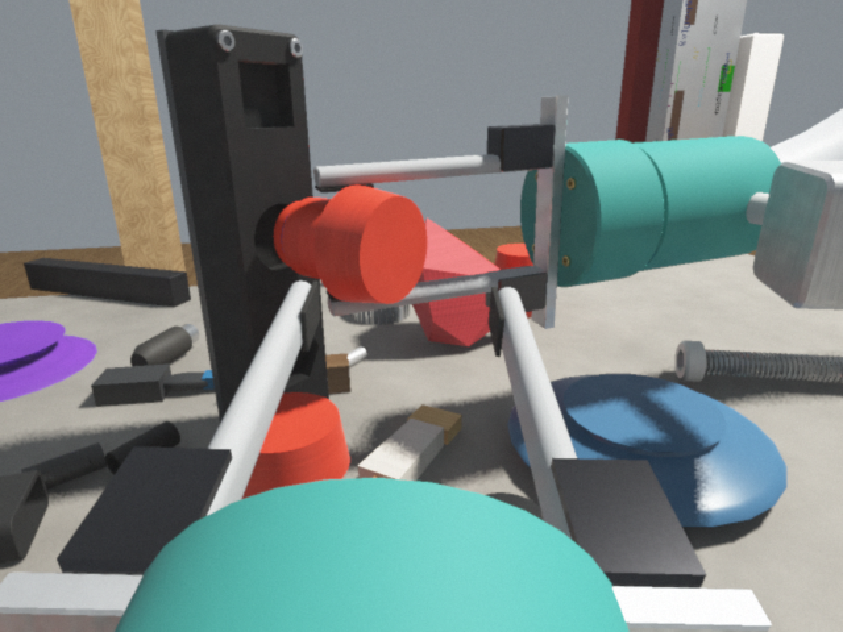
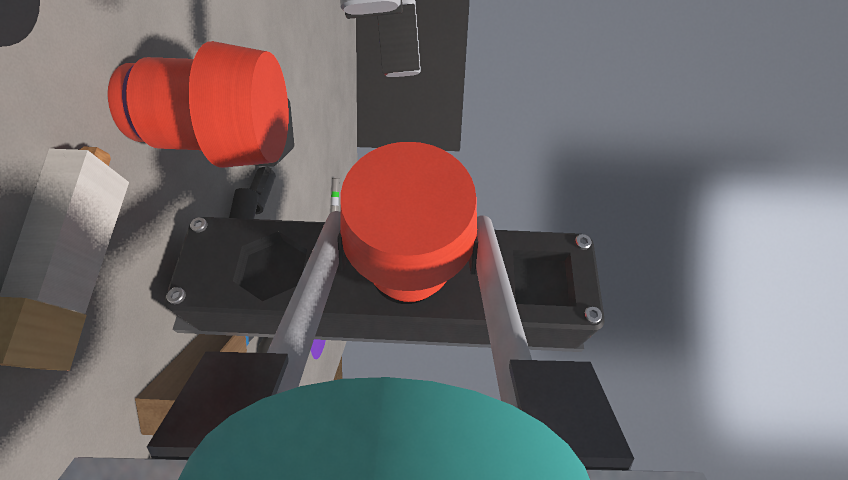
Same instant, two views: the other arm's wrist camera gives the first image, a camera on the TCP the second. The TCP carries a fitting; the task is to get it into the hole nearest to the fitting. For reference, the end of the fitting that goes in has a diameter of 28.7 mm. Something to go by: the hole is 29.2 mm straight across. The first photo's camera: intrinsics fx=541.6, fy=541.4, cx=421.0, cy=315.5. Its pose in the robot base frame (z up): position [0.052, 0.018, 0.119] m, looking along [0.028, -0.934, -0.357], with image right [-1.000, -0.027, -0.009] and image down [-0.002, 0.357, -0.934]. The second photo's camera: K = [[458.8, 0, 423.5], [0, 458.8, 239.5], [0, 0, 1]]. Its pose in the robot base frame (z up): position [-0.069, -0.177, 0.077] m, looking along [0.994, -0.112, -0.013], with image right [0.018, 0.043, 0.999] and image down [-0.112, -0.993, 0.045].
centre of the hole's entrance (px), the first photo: (282, 237)
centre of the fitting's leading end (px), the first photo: (299, 235)
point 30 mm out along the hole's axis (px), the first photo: (331, 246)
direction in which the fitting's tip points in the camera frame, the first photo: [-0.81, -0.19, 0.56]
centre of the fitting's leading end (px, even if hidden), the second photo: (409, 268)
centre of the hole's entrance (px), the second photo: (406, 271)
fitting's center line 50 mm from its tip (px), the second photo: (408, 200)
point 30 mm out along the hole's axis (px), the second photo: (404, 236)
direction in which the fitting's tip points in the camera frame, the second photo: [-0.02, 0.47, 0.88]
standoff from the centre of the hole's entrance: 8 mm
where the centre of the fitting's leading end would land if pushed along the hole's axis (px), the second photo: (409, 277)
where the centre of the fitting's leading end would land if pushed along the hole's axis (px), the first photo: (286, 232)
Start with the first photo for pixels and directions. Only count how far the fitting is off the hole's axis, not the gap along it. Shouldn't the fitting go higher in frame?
No
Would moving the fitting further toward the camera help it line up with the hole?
Yes
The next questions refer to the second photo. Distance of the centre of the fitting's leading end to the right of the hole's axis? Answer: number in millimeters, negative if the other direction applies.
1
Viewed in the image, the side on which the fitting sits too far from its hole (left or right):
Right
